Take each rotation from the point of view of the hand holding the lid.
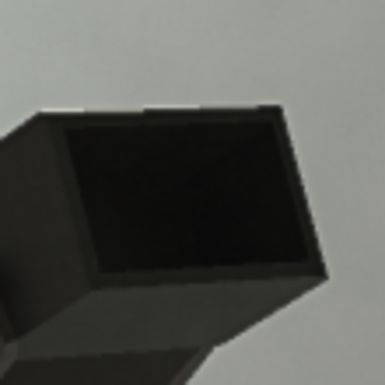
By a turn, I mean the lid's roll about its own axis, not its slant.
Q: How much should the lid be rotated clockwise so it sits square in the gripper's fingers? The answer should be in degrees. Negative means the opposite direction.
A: 11
